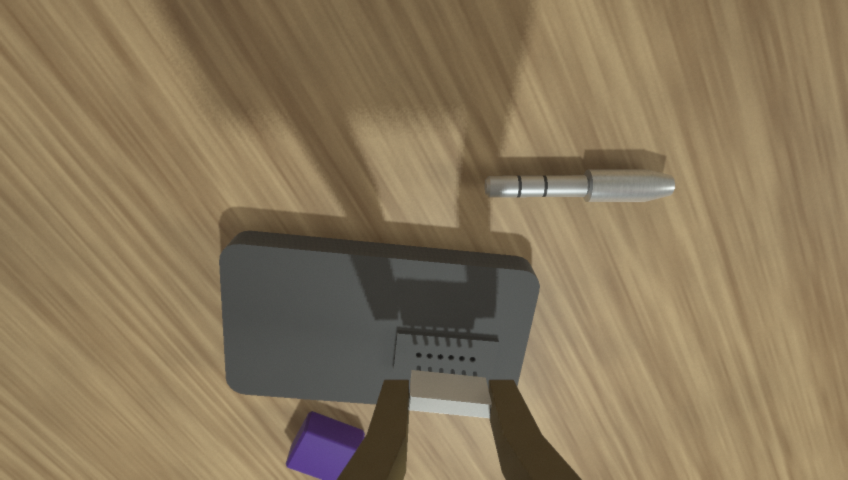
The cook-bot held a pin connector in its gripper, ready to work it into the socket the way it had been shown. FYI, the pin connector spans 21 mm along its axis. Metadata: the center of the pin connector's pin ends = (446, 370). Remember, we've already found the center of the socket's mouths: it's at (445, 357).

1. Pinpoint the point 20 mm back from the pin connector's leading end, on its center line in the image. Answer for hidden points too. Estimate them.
(449, 405)
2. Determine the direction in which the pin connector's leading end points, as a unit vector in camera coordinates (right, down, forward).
[0.00, -0.21, 0.98]
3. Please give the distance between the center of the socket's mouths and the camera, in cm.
16.3 cm
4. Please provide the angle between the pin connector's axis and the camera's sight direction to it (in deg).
27°
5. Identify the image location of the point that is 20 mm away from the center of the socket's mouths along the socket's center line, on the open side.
(449, 400)
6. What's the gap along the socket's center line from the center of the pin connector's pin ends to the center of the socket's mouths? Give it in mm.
7 mm
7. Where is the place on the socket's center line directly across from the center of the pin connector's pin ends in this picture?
(446, 370)
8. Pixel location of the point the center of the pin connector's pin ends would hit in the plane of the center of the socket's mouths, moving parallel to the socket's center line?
(445, 357)
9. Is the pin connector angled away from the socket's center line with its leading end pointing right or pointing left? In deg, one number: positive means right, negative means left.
0
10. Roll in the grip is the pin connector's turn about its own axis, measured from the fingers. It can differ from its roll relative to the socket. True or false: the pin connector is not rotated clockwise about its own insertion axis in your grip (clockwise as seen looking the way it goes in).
False
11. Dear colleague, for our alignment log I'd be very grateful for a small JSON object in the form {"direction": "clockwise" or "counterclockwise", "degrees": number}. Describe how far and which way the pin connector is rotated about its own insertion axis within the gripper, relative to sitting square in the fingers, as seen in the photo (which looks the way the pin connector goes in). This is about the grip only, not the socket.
{"direction": "clockwise", "degrees": 6}
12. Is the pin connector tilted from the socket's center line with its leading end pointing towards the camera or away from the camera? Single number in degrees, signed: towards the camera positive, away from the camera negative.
-11
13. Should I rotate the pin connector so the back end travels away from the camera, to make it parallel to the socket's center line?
Yes
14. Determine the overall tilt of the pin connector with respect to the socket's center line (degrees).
11°
